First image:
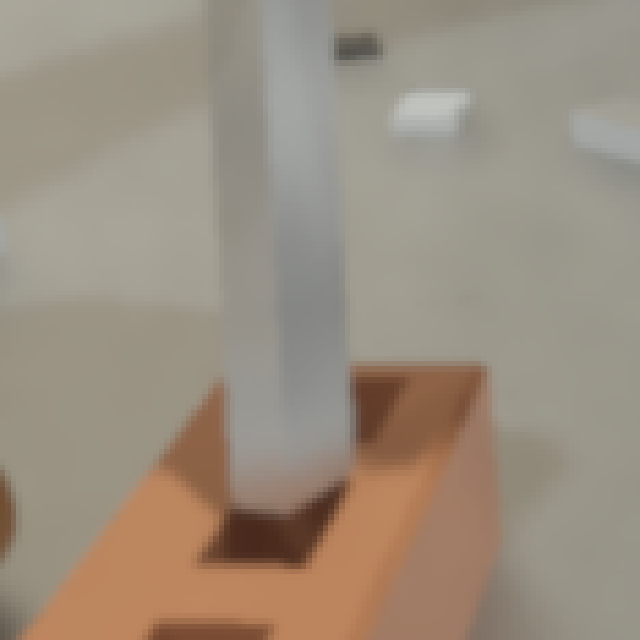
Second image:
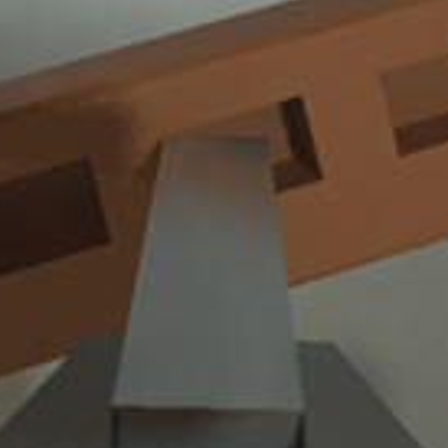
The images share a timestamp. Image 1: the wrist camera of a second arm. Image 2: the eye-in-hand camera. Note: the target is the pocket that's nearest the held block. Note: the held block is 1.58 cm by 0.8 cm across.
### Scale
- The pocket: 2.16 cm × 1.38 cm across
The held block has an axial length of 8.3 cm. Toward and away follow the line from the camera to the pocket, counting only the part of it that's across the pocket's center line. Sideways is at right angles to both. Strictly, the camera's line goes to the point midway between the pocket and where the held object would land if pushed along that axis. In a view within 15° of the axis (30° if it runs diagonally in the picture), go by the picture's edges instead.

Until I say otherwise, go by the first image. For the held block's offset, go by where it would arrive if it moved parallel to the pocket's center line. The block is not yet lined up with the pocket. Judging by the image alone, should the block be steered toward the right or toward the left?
Toward the left

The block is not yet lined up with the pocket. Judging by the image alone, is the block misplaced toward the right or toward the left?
Toward the right

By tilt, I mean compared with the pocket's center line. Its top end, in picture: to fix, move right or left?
left

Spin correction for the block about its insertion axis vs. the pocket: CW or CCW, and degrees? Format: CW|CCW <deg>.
CCW 16.3

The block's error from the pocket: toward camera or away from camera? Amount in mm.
Away from camera, 4.2 mm.

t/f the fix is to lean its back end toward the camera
true

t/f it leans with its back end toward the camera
false
